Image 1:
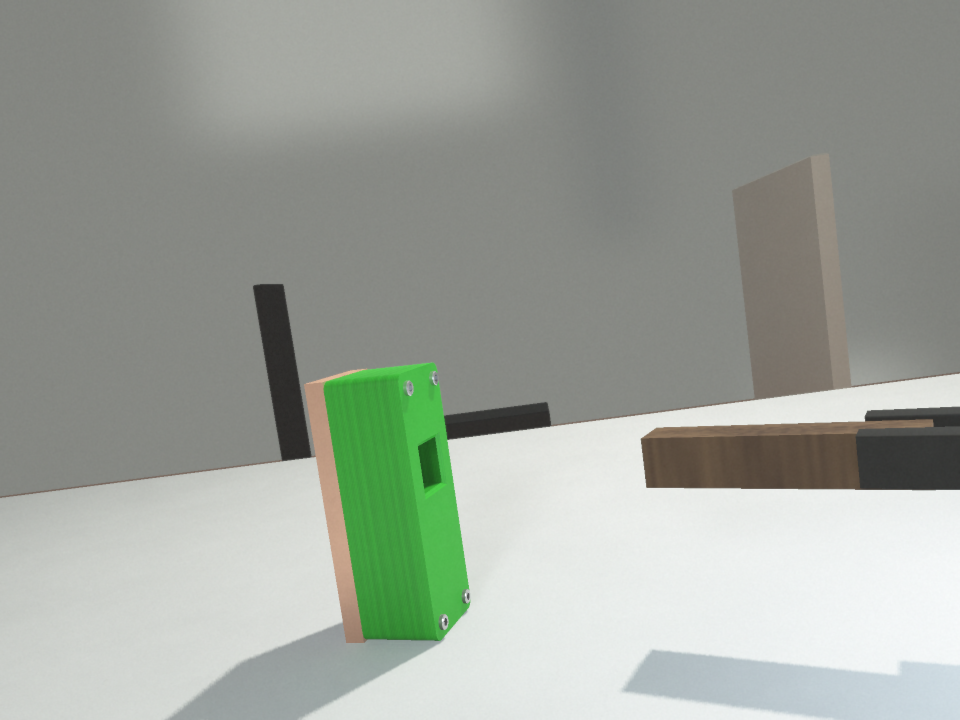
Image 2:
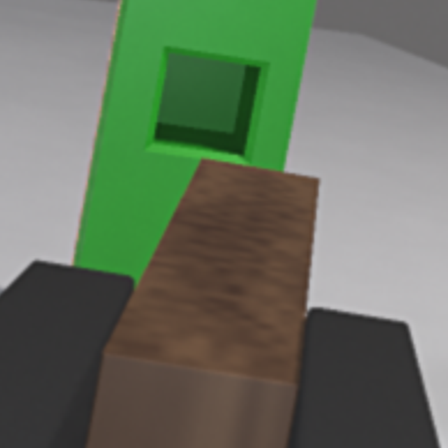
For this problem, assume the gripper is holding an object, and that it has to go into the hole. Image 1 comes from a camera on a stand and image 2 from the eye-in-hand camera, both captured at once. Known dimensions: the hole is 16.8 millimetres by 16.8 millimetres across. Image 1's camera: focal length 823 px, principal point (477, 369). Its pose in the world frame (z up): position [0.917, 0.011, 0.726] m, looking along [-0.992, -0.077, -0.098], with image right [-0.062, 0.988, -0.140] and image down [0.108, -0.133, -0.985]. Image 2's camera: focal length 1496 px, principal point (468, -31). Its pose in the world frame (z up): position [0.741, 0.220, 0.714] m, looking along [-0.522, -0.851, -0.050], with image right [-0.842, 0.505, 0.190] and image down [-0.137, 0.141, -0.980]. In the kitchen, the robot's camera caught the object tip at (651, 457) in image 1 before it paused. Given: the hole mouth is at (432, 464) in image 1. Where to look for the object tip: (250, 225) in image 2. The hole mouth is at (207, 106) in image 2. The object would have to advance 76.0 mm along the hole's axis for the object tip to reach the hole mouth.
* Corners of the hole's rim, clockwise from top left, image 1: (419, 447), (438, 436), (445, 481), (426, 494)
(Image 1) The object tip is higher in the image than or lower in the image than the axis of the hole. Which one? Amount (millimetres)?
Lower, 2 mm
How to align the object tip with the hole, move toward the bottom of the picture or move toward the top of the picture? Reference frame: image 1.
Up
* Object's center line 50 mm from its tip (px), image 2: (216, 347)
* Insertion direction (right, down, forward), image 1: [-0.93, 0.10, 0.35]
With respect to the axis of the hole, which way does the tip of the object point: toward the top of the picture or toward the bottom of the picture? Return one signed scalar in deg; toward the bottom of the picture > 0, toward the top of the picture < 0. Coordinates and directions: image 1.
-3
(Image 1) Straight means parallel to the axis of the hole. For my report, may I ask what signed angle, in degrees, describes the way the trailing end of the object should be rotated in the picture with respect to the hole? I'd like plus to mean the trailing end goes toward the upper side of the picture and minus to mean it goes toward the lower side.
+3°
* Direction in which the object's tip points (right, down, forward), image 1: [-0.86, 0.06, 0.51]
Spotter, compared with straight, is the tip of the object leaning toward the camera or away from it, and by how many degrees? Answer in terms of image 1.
Away from the camera, 10°
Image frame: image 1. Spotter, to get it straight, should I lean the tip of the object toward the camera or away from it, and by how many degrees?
Toward the camera, 10°
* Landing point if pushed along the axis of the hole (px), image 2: (205, 115)
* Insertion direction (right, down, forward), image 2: [-0.25, -0.10, 0.96]
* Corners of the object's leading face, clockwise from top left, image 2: (202, 157), (320, 177), (298, 292), (180, 272)
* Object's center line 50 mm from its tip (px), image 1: (819, 455)
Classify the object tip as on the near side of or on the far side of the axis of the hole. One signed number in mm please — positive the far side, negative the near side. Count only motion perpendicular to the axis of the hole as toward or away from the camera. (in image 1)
0
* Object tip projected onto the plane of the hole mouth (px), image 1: (433, 469)
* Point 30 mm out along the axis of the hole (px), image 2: (222, 140)
